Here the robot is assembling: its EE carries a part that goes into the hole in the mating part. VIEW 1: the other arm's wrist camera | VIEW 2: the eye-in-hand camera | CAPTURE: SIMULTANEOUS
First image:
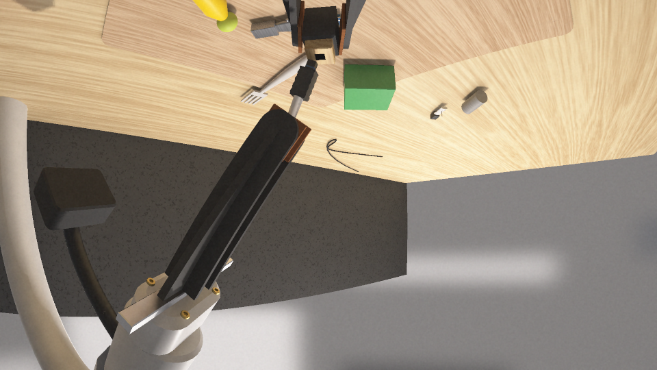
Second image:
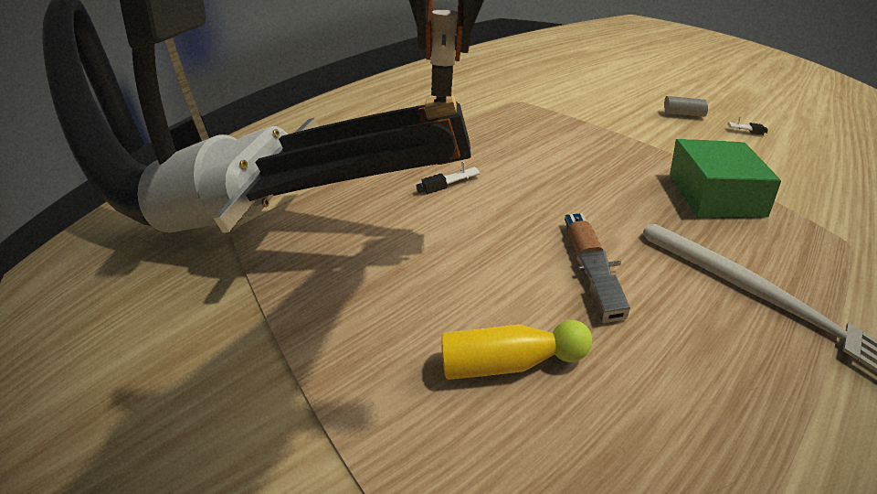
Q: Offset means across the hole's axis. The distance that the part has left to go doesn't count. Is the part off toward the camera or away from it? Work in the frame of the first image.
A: away

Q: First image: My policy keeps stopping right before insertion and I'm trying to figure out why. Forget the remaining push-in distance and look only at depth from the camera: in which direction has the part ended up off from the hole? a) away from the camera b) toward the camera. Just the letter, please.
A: a

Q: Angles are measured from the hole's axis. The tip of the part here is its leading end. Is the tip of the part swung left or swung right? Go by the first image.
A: It's swung right.

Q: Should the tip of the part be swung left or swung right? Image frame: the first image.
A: It should be swung left.

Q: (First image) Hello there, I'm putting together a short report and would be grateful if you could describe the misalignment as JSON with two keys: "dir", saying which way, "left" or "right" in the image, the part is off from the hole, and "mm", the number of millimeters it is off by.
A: {"dir": "left", "mm": 3}

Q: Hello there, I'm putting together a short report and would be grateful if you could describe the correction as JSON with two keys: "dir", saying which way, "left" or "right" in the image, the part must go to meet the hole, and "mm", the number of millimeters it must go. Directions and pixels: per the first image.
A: {"dir": "right", "mm": 3}

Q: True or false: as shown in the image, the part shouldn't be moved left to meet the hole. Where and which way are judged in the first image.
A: True

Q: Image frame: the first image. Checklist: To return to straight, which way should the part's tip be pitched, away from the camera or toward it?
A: The tip should be pitched 21° away from the camera.

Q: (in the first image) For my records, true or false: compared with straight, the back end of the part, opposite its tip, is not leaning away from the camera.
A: False
